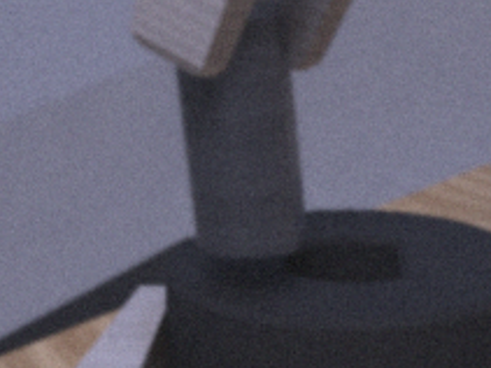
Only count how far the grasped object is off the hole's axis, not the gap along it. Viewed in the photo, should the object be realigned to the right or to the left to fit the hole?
Right
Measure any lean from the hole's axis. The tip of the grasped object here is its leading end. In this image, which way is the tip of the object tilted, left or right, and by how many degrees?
Right, 5.0 degrees
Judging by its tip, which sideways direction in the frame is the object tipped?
Right
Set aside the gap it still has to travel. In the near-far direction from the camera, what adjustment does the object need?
Move it farther from the camera.
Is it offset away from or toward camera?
Toward
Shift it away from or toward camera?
Away
